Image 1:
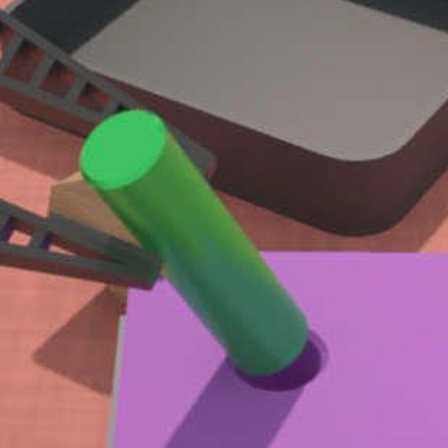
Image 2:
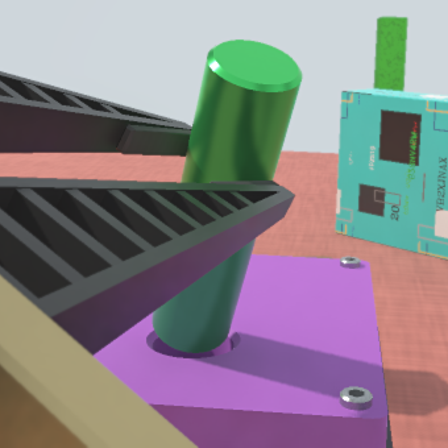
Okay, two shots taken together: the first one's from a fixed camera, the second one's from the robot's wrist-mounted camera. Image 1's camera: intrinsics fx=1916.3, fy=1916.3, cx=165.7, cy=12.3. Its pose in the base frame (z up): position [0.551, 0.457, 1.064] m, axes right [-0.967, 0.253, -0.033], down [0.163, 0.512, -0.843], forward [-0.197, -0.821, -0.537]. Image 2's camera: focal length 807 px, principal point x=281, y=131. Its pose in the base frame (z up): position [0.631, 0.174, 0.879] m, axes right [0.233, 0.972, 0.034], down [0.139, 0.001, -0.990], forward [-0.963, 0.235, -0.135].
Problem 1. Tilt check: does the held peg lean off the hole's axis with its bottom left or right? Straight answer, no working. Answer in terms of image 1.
right
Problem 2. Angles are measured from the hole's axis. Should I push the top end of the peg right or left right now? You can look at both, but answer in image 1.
Right
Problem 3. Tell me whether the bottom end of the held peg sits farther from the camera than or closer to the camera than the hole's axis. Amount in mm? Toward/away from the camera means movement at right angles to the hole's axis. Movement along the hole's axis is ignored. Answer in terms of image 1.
0.5 mm farther
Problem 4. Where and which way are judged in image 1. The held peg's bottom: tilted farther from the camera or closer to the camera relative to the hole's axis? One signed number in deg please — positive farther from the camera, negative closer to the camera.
+14
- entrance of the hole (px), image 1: x=276, y=355
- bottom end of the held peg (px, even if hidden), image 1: x=270, y=339
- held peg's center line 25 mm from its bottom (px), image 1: x=215, y=268
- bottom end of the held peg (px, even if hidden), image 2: x=190, y=324
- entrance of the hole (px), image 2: x=193, y=338
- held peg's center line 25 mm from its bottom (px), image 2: x=213, y=234
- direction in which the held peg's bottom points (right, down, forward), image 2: [-0.23, 0.82, 0.53]
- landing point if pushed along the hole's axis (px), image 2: x=190, y=340
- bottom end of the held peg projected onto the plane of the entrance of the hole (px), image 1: x=270, y=353
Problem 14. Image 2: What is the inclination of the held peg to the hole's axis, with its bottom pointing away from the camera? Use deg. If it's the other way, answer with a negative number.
+26
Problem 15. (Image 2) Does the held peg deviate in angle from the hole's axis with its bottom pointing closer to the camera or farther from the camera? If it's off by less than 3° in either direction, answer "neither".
farther
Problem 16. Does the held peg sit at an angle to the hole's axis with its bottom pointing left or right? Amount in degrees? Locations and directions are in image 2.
9° left
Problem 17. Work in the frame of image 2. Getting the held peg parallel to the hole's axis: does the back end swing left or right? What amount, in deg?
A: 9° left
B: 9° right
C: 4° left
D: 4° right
A
